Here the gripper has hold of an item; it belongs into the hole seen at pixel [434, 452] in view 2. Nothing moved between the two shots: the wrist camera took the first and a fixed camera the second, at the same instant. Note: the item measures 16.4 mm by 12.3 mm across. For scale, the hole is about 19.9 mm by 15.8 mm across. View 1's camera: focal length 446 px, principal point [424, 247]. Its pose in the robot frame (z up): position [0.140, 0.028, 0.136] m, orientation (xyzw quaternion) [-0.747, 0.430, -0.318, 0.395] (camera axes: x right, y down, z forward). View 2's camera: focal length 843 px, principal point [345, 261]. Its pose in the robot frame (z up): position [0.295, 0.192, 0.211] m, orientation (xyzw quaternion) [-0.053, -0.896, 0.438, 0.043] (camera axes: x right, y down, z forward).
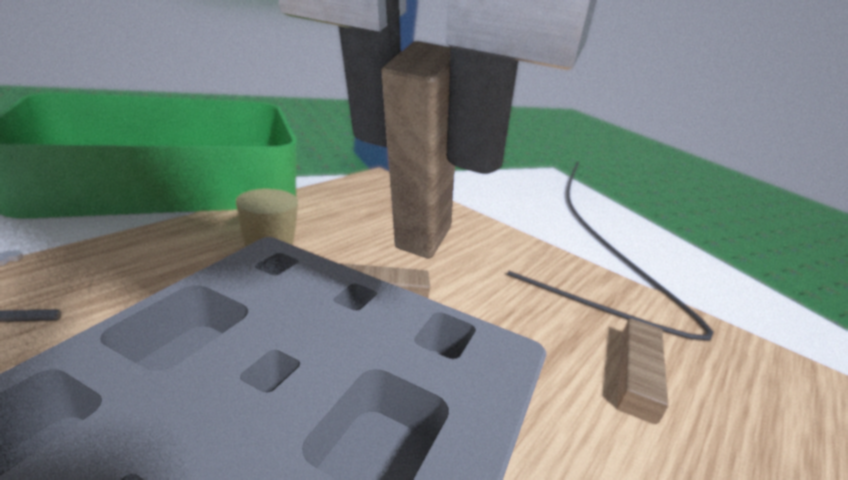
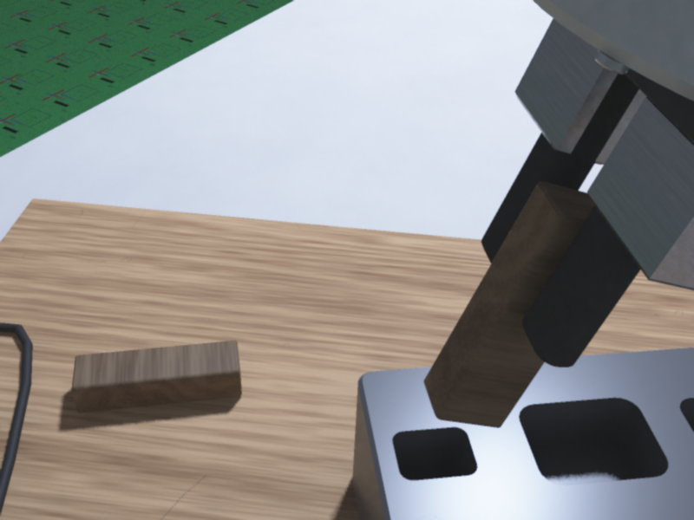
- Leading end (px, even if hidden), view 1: [423, 236]
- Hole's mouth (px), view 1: [445, 334]
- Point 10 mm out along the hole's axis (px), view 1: [451, 309]
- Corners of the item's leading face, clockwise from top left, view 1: [417, 215], [450, 225], [430, 259], [395, 247]
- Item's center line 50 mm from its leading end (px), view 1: [423, 74]
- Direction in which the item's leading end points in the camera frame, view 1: [0.00, 0.68, 0.73]
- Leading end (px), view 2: [461, 404]
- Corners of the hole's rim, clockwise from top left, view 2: [390, 432], [465, 425], [480, 474], [401, 481]
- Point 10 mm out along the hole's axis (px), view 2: [438, 426]
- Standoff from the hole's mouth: 31.6 mm
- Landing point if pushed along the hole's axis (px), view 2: [446, 494]
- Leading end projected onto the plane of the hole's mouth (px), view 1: [410, 319]
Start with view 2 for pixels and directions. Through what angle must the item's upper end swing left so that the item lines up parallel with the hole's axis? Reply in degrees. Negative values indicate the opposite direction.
18
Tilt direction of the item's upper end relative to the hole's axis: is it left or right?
Right
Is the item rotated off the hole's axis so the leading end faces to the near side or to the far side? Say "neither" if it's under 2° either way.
Near side
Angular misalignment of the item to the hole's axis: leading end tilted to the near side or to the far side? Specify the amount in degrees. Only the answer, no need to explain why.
Near side, 8°
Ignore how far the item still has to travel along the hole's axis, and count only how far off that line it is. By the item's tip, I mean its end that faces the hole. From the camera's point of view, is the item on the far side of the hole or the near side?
The near side
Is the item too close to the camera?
Yes.
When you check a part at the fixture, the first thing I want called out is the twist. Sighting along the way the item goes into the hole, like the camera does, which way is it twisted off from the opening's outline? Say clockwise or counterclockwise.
counterclockwise
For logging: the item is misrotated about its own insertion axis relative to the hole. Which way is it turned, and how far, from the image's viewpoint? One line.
counterclockwise 2 degrees
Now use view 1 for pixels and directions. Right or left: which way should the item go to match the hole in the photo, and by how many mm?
Right, 12.2 mm
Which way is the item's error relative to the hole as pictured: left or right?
Left
